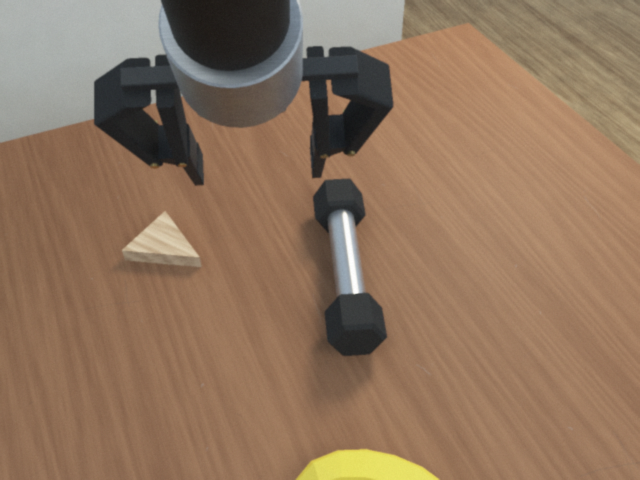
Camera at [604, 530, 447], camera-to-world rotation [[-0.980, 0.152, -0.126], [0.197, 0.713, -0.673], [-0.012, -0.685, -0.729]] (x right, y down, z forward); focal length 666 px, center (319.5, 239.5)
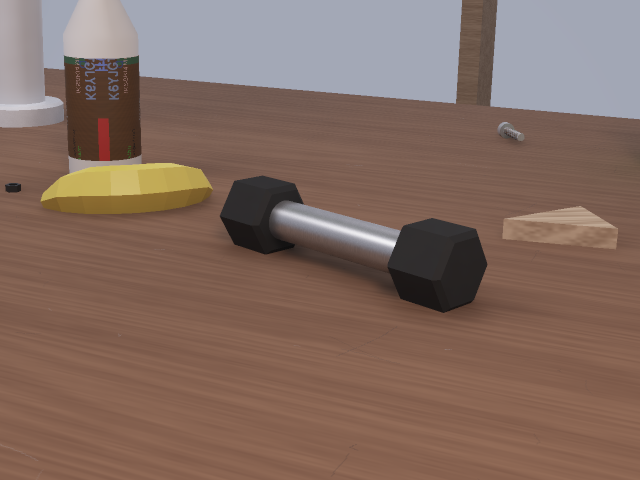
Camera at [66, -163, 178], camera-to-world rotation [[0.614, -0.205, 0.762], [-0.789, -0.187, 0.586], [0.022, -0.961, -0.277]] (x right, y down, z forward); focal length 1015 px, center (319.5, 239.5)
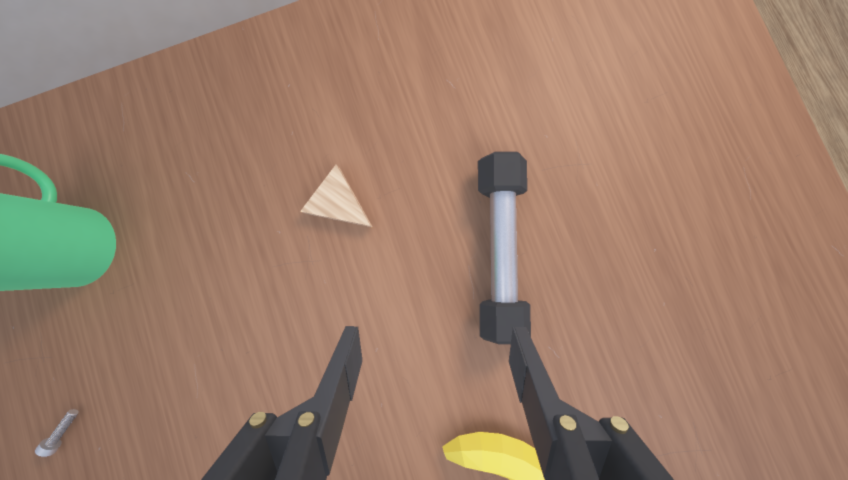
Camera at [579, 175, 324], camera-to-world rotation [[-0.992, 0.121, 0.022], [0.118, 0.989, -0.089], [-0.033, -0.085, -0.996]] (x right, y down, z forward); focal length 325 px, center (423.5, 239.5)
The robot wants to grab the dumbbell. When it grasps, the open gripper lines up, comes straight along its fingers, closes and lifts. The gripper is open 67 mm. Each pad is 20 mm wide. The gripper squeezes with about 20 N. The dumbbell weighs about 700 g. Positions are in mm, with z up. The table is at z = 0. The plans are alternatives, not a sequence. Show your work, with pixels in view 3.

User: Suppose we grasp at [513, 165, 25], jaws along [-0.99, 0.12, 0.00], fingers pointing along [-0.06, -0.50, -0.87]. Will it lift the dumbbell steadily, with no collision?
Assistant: Open fingertips: [467, 248] and [541, 247]
Their height above the table: 25 mm
Way in: clear.
The fingers overlap it by 14 mm from their tips.
Width at the pads: 23 mm
Once gripped, the pads press on it head-on.
Weight: about 700 g
Center of mass: [503, 246]
The pads can hold that.
Answer: Yes.

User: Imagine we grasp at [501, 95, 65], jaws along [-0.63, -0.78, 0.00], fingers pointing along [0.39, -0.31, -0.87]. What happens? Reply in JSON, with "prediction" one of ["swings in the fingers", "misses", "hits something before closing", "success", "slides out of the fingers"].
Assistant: Open fingertips: [496, 191] and [538, 123]
Their height above the table: 65 mm
Way in: clear.
Between the pads: nothing. They close 22 mm short of it.
Answer: {"prediction": "misses"}
